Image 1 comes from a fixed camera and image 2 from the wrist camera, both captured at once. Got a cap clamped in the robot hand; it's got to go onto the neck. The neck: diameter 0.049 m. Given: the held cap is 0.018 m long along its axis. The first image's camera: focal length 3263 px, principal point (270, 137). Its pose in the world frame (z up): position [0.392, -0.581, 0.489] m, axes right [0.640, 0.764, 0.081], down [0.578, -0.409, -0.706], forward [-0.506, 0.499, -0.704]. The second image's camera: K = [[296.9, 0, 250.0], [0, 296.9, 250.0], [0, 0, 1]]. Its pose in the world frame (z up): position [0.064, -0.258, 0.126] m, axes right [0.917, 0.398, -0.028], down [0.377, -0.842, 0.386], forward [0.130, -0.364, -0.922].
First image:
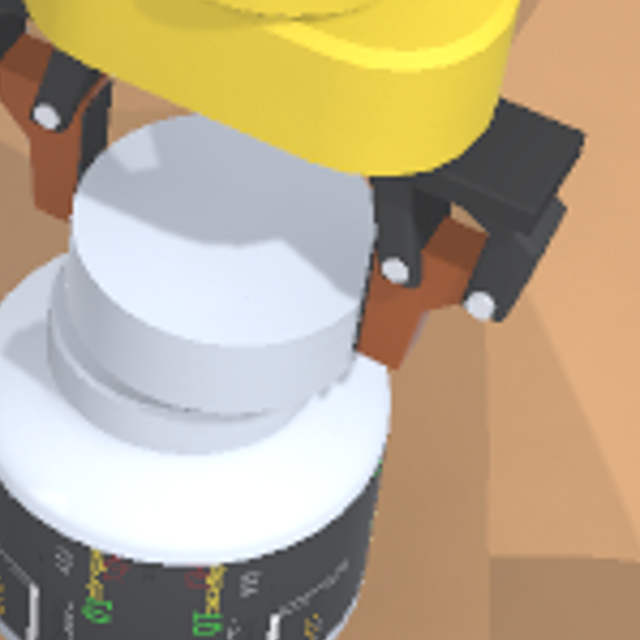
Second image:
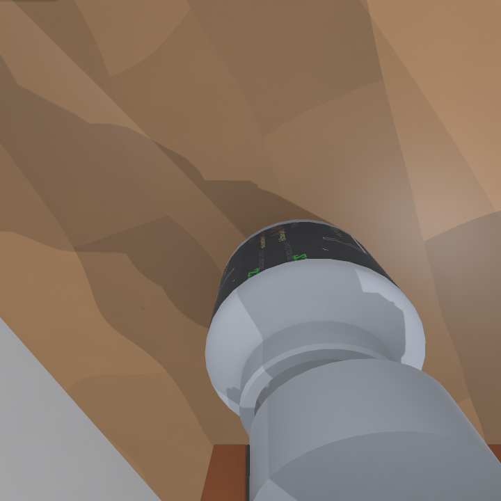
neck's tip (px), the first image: (188, 308)
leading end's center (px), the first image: (219, 294)
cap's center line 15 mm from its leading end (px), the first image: (228, 236)
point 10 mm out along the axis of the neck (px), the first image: (192, 269)
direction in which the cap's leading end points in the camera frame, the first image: [-0.11, 0.69, 0.71]
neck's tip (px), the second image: (325, 414)
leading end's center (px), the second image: (351, 437)
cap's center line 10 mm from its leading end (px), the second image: (364, 478)
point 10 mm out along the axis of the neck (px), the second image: (333, 449)
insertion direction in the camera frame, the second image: [0.03, -0.39, 0.92]
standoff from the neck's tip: 6.5 mm
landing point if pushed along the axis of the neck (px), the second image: (344, 414)
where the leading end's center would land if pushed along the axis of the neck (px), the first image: (217, 320)

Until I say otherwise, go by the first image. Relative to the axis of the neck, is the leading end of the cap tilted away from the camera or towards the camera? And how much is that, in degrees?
away, 1°

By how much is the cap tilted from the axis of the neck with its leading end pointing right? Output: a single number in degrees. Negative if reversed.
-1

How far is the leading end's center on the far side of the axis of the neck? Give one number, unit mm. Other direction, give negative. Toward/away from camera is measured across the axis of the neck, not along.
-2.1

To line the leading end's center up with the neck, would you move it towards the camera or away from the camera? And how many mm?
away, 2.1 mm
